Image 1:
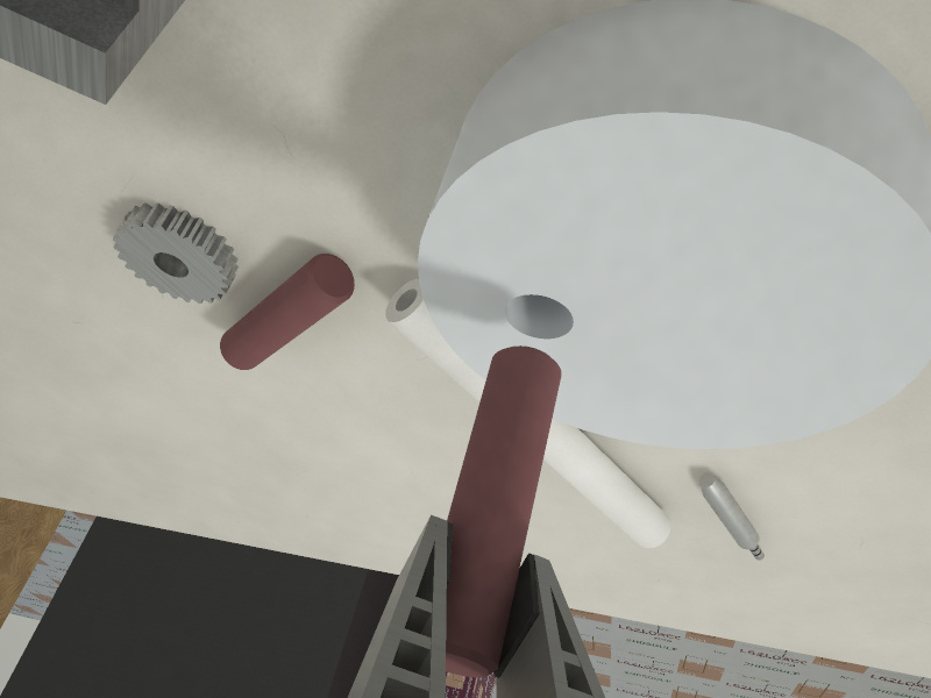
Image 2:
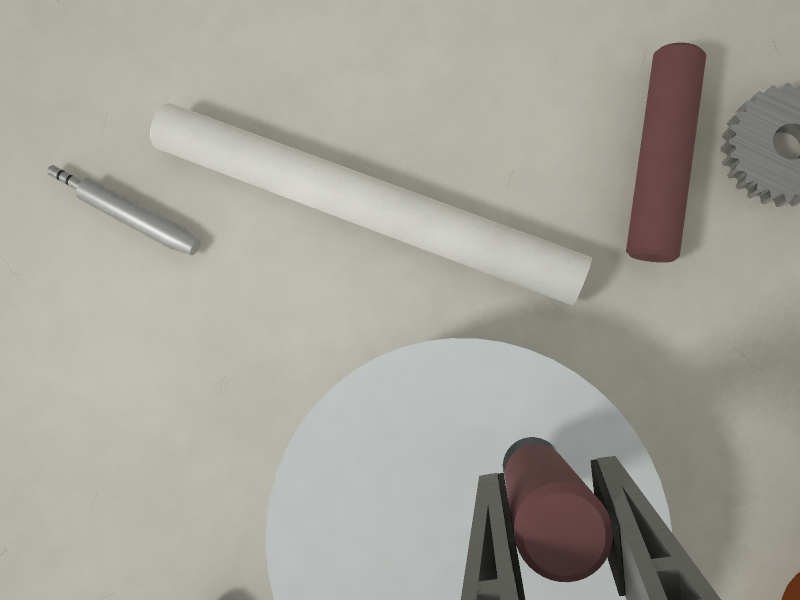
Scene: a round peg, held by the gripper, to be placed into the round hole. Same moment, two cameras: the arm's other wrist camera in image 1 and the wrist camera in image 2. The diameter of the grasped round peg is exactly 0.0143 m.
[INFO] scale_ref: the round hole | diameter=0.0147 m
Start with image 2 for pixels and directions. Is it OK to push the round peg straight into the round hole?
Yes. It's lined up and straight, so guide it straight in.
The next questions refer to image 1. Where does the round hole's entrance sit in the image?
(538, 317)
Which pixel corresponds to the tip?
(527, 363)
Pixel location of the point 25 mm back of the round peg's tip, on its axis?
(500, 472)
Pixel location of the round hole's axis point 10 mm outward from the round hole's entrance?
(529, 355)
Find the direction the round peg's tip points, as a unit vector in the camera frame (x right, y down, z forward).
[0.24, -0.79, 0.56]
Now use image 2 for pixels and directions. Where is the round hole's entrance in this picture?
(532, 467)
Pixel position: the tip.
(536, 475)
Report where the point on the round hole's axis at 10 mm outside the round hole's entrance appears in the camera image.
(535, 473)
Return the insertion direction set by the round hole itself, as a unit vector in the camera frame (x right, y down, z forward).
[0.12, 0.10, 0.99]
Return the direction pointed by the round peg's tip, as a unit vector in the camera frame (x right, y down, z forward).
[0.12, 0.10, 0.99]
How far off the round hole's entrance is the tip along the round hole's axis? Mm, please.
12.1 mm
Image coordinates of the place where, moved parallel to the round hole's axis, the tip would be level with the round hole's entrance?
(532, 467)
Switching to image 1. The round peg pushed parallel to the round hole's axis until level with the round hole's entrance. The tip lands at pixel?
(539, 317)
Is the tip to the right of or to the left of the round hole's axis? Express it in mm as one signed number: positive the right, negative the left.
0.0
